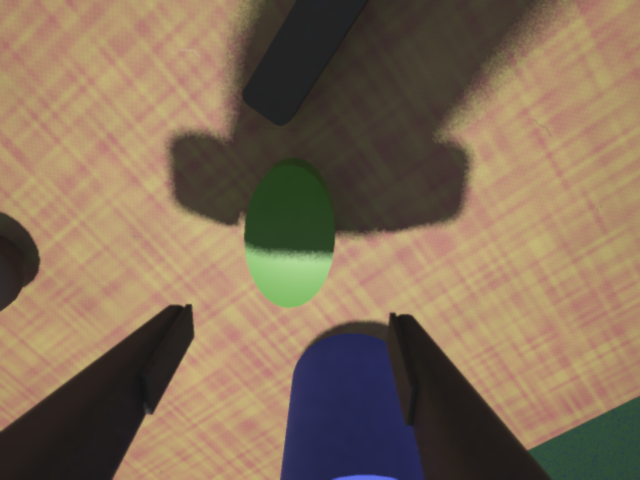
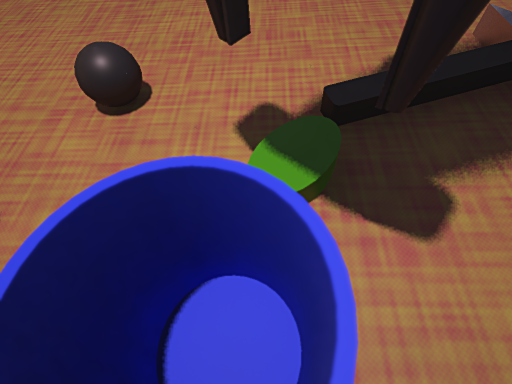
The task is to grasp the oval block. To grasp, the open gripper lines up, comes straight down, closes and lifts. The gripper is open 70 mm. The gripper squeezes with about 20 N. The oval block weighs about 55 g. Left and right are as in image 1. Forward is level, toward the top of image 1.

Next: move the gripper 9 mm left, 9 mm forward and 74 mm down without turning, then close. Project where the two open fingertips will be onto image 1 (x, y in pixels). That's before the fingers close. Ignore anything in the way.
(218, 231) and (351, 236)

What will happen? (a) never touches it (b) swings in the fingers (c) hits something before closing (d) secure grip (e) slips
d

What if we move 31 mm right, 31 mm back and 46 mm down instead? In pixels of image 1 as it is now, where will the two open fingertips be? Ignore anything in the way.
(291, 326) and (433, 332)

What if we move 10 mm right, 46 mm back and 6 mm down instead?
(234, 409) and (403, 417)

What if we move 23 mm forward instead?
(186, 262) and (391, 270)

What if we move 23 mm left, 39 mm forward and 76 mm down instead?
(187, 173) and (326, 178)

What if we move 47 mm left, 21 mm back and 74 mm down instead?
(153, 281) and (280, 286)

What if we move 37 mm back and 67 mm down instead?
(238, 313) and (366, 318)

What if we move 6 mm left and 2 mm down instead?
(177, 317) and (369, 325)

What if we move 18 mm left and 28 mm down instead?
(172, 285) and (336, 292)
